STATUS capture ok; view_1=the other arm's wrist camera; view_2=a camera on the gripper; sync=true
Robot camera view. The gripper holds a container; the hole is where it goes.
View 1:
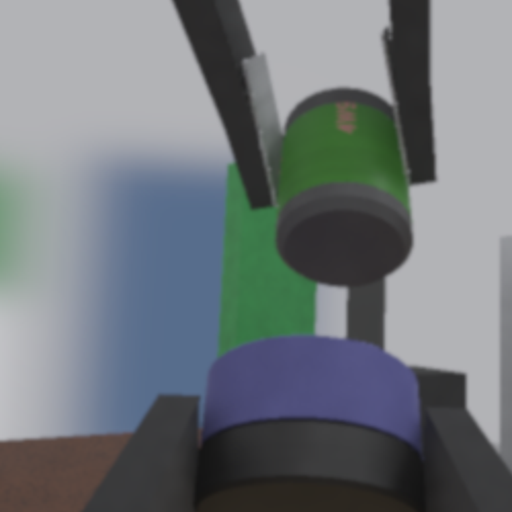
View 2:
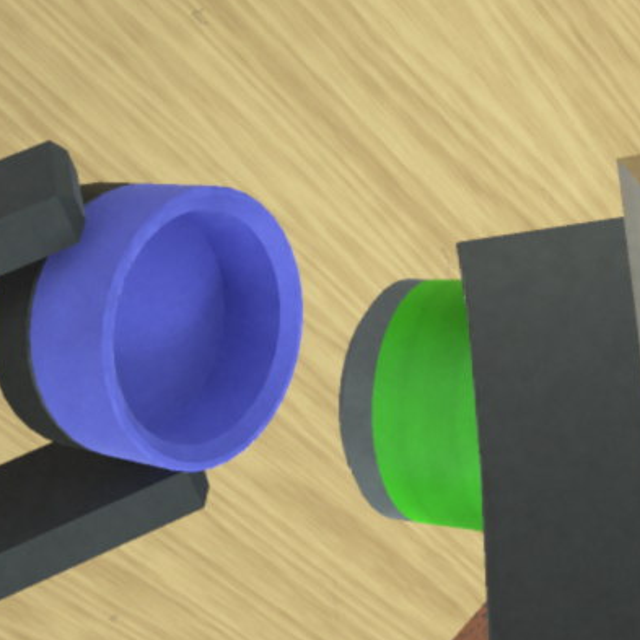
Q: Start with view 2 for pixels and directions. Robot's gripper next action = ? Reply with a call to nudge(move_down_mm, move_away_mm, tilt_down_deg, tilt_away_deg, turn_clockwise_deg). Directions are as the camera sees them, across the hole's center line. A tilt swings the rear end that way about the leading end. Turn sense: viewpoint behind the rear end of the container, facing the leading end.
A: nudge(-5.5, -3.0, 4, -5, 0)
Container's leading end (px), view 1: [343, 250]
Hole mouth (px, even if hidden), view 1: [311, 383]
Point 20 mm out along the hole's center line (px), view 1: [313, 290]
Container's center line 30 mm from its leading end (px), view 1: [343, 153]
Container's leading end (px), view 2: [393, 395]
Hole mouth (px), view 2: [213, 327]
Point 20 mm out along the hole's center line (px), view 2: [328, 341]
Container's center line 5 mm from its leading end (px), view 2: [429, 398]
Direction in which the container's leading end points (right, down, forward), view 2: [-0.86, 0.04, 0.51]
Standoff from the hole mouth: 29.0 mm
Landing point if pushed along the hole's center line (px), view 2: [222, 369]
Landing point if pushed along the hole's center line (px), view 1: [344, 381]
